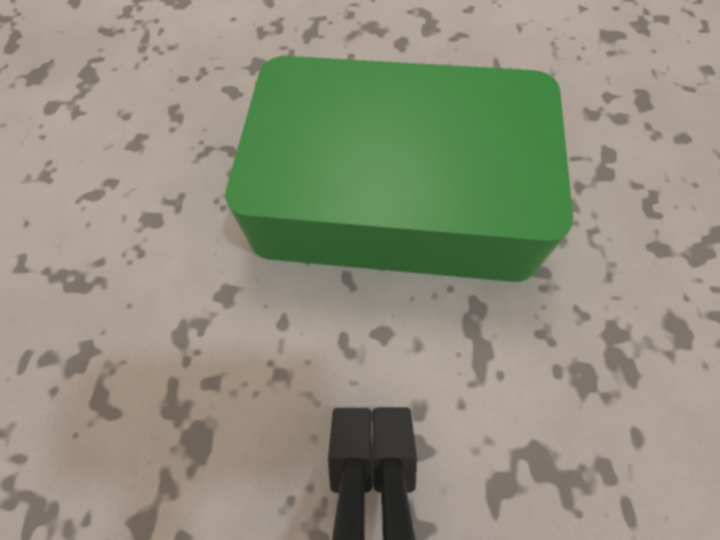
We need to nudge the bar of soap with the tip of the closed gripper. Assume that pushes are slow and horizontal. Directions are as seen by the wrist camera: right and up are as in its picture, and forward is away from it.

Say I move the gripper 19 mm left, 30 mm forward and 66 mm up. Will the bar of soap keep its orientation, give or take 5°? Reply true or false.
false
